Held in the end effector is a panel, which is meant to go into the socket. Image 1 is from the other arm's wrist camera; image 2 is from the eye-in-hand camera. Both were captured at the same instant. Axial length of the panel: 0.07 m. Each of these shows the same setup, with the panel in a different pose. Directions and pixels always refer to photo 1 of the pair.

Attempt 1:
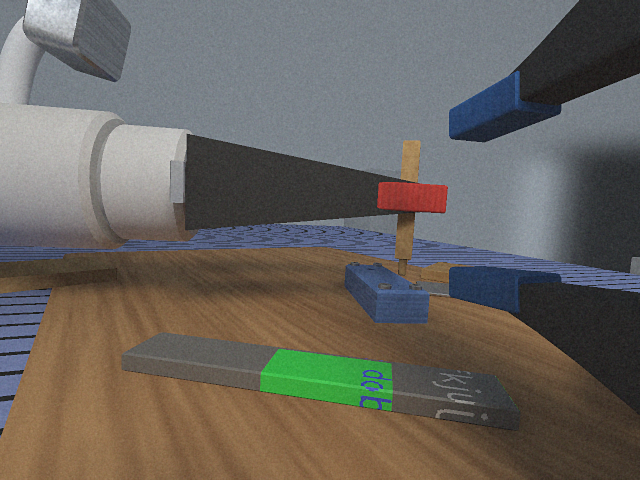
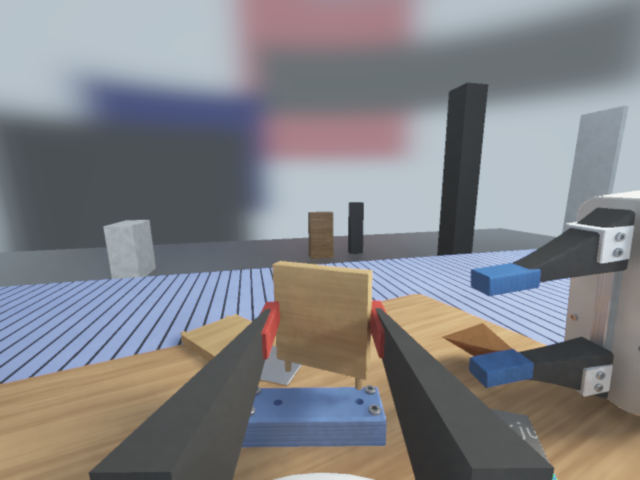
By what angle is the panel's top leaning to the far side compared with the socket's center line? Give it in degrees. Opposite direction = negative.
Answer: 0.0

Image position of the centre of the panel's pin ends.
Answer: (403, 268)

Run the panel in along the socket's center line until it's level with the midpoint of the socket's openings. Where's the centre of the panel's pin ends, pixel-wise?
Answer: (402, 277)

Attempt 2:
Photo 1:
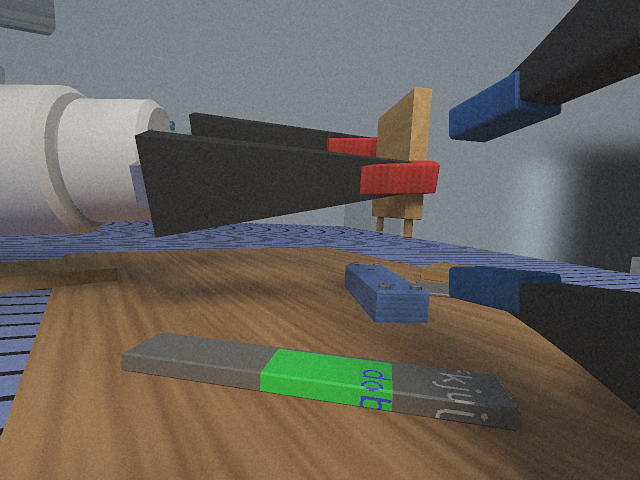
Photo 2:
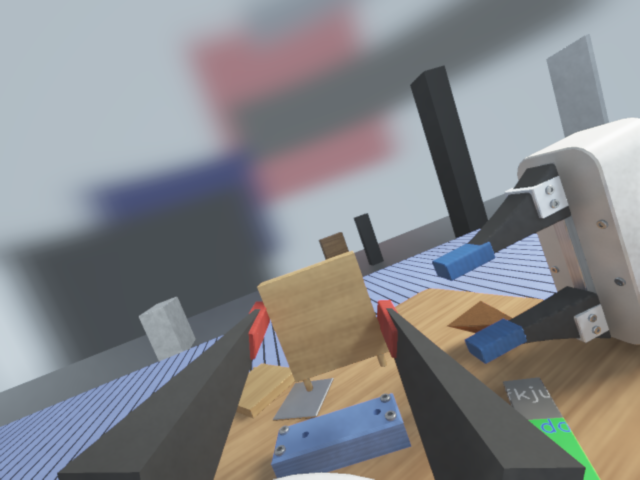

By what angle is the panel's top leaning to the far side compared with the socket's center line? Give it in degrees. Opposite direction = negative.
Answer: 0.4

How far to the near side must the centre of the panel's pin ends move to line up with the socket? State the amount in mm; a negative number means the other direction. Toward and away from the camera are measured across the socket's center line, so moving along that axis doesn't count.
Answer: -12.5

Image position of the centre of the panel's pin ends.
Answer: (391, 234)

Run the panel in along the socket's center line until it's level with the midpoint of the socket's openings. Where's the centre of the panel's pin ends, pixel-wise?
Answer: (388, 281)

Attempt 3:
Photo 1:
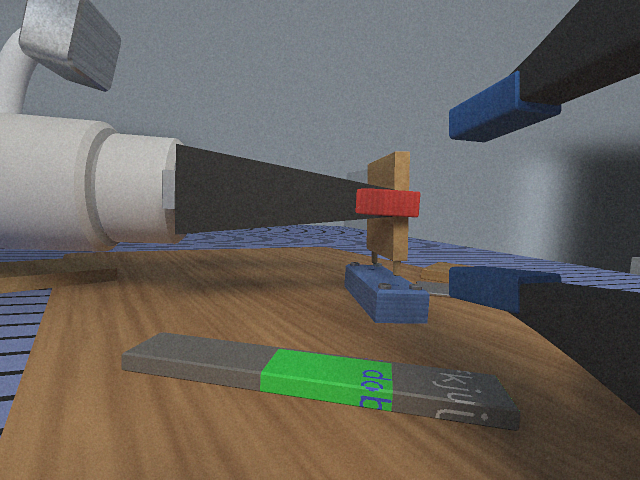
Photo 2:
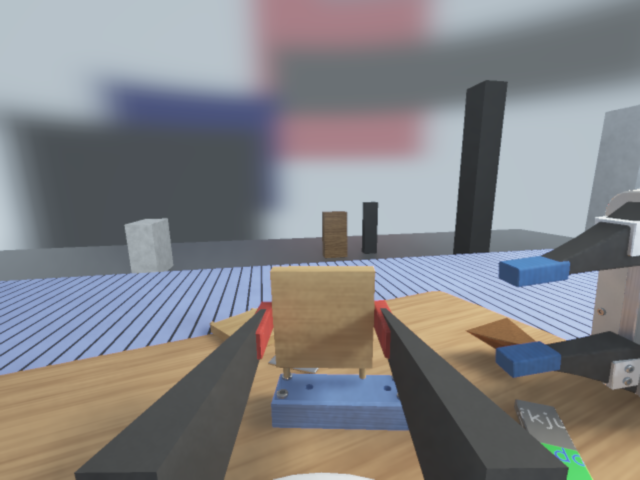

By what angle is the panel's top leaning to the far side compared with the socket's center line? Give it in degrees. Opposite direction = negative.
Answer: -0.8

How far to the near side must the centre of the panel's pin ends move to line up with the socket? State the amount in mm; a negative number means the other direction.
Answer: 15.3

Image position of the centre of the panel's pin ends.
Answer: (384, 268)

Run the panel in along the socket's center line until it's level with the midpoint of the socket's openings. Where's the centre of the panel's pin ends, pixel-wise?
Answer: (384, 272)

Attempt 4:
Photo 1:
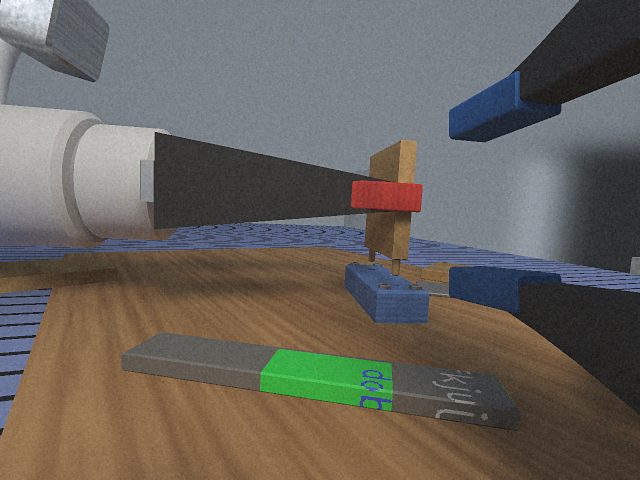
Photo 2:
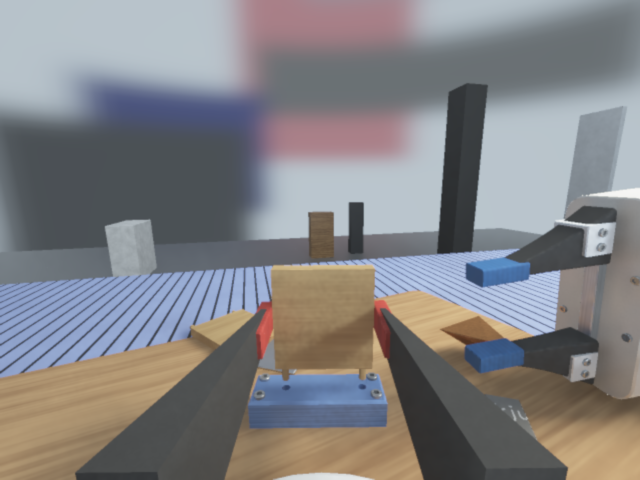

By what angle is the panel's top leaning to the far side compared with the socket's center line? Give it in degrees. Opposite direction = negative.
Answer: 0.0

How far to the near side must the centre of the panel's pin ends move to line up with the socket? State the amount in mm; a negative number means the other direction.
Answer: 0.0

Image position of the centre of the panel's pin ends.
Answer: (382, 267)

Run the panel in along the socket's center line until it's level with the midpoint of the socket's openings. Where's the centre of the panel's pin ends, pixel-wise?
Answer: (381, 276)

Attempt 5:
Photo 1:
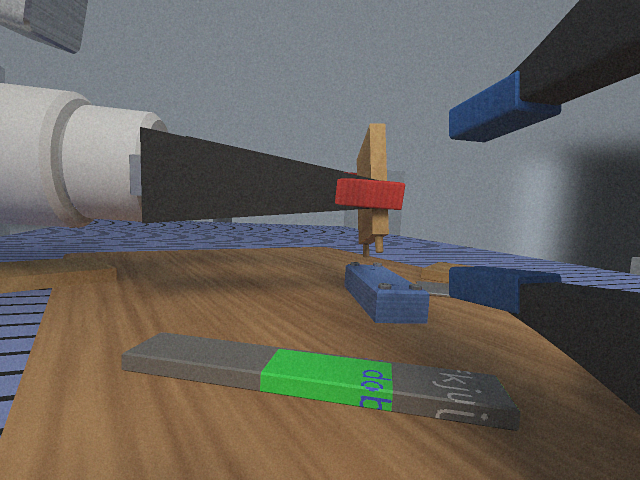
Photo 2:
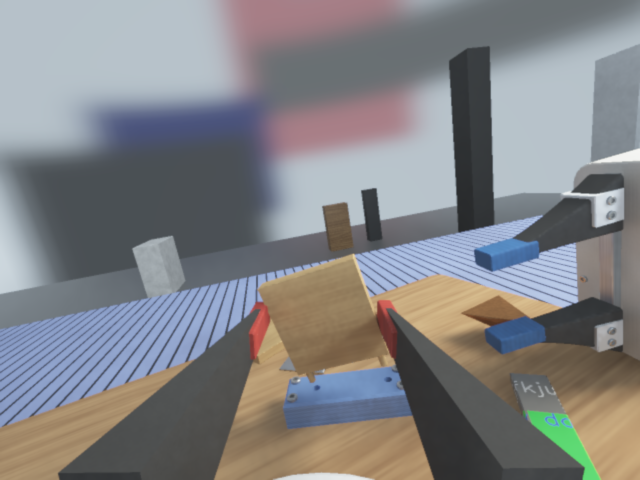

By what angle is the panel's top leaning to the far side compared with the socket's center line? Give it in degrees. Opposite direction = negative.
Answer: 10.6

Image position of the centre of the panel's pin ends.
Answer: (372, 255)

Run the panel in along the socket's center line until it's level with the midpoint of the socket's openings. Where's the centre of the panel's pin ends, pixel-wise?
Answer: (370, 275)

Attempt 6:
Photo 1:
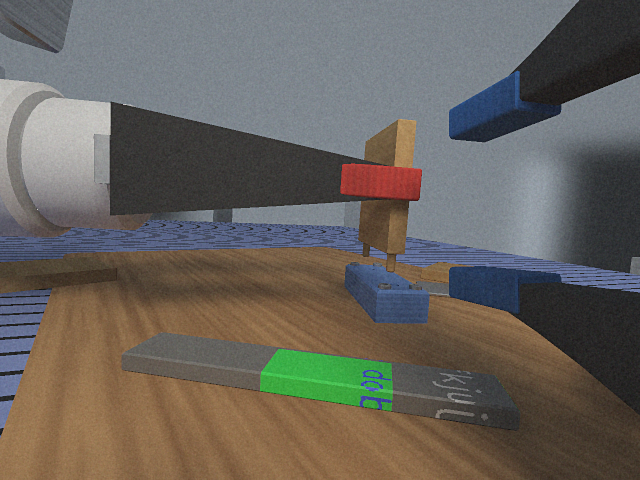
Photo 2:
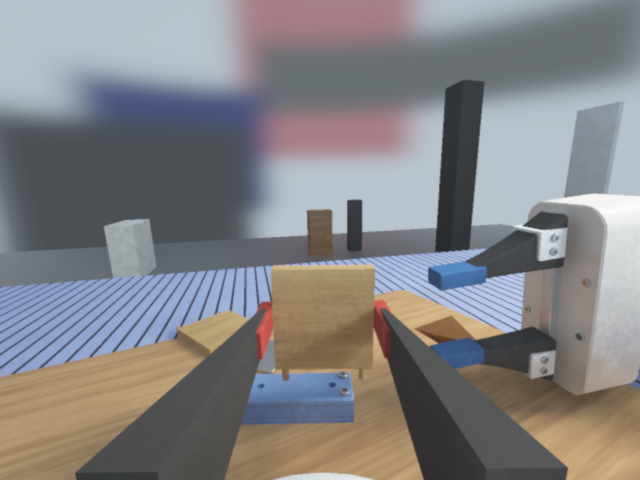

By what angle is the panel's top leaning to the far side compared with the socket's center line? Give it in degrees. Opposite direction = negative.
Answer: -0.3

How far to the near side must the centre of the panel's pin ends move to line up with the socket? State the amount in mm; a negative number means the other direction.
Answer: -19.9

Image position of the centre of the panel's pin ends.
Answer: (376, 263)

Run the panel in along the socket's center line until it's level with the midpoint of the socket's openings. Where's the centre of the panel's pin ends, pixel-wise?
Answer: (375, 282)
